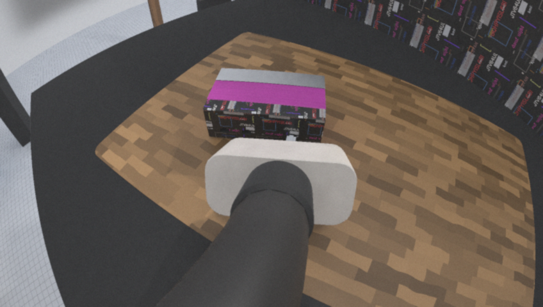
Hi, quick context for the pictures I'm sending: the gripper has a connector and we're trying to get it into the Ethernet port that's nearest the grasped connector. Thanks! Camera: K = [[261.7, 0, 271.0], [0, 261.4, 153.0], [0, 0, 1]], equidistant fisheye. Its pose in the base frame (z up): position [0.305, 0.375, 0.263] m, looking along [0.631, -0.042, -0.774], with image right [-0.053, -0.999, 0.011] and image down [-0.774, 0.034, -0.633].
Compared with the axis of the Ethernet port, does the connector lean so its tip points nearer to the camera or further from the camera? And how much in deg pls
Hard to tell from this view: probably between 34 deg nearer and 1 deg further. A closer look or another angle would help.
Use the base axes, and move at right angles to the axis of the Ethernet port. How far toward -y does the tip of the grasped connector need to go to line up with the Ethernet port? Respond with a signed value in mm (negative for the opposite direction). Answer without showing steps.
-0.1
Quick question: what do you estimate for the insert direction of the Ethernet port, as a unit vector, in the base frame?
[0.98, -0.18, 0.00]
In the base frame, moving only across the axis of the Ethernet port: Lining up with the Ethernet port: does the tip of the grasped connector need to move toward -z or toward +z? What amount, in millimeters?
0.2 mm +z
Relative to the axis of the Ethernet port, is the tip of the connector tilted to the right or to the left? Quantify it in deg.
Unclear from this view: probably between 22 deg left and 13 deg right. A closer look or another angle would help.
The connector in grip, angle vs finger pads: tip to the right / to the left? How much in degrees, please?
Hard to tell from this view: probably between 37 deg left and 34 deg right. A closer look or another angle would help.
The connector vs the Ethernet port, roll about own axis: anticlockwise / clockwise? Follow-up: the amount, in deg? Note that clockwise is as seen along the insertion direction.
Hard to tell from this view: somewhere between 15 deg clockwise and 23 deg anticlockwise. A closer look or another angle would help.
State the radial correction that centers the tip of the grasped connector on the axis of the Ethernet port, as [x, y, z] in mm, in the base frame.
[0.0, 0.1, 0.2]
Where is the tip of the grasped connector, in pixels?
[291, 137]
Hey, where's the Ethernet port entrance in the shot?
[291, 137]
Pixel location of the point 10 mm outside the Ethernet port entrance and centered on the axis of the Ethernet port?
[291, 143]
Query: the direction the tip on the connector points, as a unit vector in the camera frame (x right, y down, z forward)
[0.22, -0.80, 0.56]
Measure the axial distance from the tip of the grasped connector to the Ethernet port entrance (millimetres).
0.9
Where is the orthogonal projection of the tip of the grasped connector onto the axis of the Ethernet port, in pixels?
[291, 137]
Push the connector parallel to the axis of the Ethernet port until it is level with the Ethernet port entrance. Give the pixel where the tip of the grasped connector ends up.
[291, 137]
